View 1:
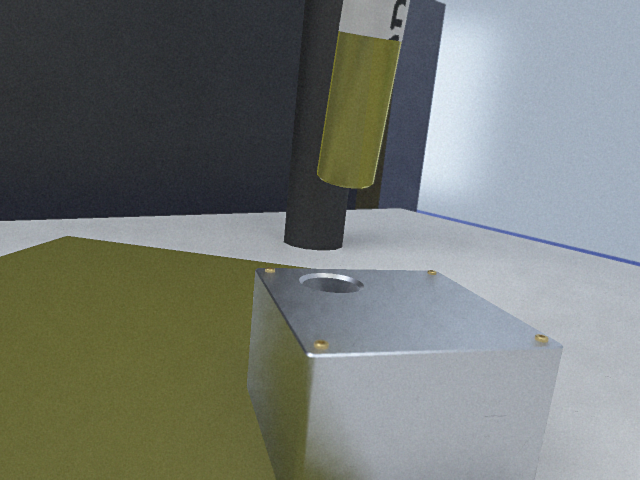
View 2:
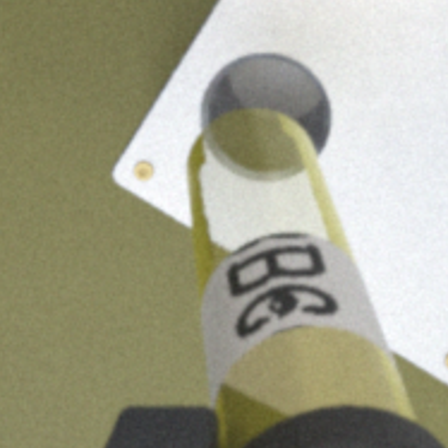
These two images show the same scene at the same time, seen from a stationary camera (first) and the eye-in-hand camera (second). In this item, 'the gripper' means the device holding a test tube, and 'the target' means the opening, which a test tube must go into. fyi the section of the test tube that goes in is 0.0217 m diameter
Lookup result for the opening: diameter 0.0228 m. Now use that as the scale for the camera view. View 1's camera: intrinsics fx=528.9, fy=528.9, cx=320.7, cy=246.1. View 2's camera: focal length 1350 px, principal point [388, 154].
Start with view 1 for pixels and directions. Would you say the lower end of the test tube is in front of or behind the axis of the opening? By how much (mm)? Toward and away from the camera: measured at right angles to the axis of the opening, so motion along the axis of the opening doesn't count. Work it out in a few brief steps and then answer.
View 1: tip at [344, 180], opening at [331, 282]
View 2: tip at [251, 168], opening at [265, 118]
Let g be the gap along the axis, d the offset away from view 1's camera, and s the offset to the right in view 1
s ≈ 0.8 mm
In view 1 it looks 38.9 mm out along the axis: 0.96 g + 0.29 d = 38.9
In view 2 it looks 0.1 mm across the axis (right is positive): -0.81 d + 0.59 s = 0.1
Solving: g = 40.4 mm, d = 0.5 mm
=> behind, 0.5 mm

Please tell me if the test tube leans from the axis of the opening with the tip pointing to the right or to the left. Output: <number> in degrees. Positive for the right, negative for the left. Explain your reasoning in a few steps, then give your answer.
Tip at [344, 180]
50 mm back along its center line: [369, 39]
If it were straight, that would be at [360, 40]
The difference has a component of 9.2 px to the right
At about 2.87 px/mm, that's 9.2 / 2.87 = 3.2 mm
Its back end leans asin(3.2 / 50) = 4° that way, so its tip points to the left
=> -4

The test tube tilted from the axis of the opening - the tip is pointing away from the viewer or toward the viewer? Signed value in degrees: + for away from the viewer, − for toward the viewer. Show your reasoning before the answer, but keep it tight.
If it were straight, the test tube would be seen about 85° from end-on
It's seen about 74° from end-on
Its back end leans 85 - 74 = 11° toward the viewer, so its tip points away from the viewer
=> 11
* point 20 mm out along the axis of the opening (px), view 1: [336, 232]
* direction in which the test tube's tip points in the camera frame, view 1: [-0.15, 0.91, 0.39]
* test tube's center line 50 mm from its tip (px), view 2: [284, 305]
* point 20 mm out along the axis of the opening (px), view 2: [258, 143]
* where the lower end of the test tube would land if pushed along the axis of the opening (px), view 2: [267, 113]
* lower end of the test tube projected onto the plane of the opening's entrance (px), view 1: [333, 282]
